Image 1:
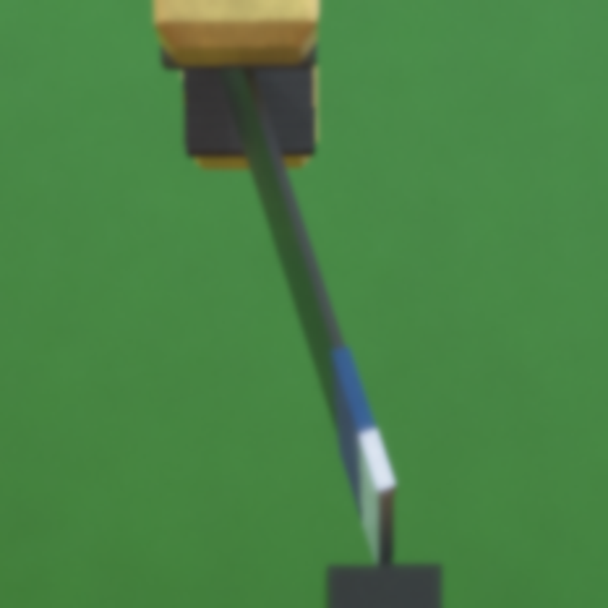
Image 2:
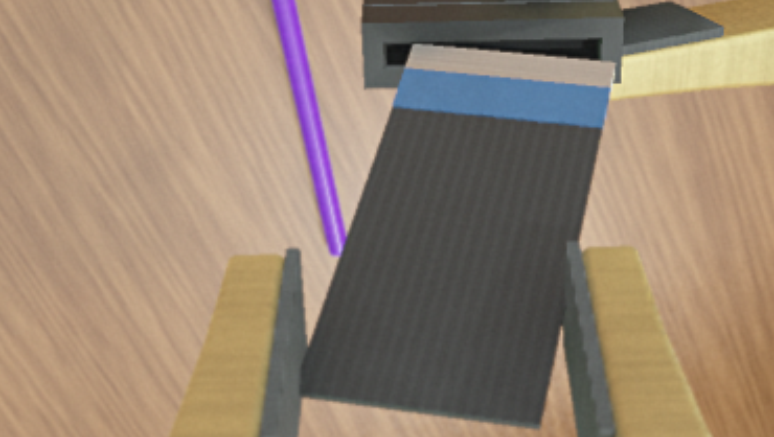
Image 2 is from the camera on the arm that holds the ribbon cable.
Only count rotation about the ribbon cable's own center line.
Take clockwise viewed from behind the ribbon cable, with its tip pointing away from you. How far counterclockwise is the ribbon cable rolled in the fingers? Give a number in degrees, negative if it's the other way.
2
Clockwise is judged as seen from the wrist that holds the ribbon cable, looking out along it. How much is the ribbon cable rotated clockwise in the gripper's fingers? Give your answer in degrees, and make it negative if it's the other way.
-2
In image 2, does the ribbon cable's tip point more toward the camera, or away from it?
Away
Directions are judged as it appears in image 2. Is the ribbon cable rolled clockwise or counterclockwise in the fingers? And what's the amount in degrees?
2° counterclockwise
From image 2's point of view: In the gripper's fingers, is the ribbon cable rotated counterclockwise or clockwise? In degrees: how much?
2° counterclockwise
